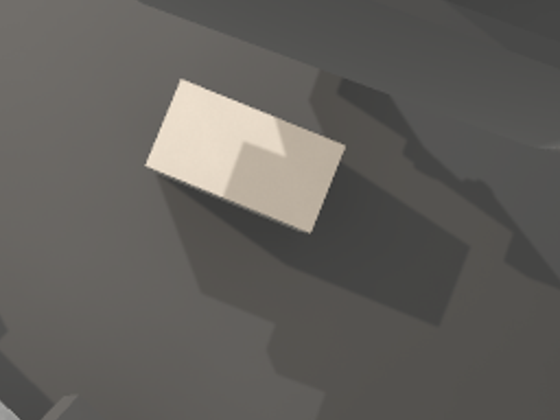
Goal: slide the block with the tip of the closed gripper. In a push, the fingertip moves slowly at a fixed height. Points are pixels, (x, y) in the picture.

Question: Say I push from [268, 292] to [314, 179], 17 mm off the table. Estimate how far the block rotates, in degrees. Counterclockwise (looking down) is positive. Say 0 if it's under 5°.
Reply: 40
